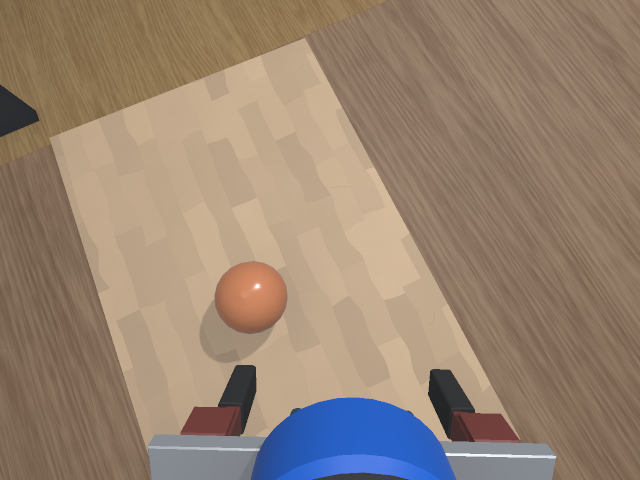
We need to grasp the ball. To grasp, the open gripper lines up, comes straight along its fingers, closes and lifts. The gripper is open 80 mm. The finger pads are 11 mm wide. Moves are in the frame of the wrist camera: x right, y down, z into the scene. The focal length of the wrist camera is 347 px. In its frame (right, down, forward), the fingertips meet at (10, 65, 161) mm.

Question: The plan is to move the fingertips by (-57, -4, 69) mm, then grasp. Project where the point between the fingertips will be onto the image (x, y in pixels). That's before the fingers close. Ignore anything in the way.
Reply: (249, 331)

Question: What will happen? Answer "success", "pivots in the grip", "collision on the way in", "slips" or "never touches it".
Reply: slips

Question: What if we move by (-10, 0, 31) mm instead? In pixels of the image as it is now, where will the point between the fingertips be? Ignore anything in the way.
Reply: (320, 358)

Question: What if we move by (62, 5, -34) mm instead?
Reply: (516, 430)

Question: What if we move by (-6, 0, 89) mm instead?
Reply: (326, 330)

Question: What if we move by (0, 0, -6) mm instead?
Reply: (343, 386)
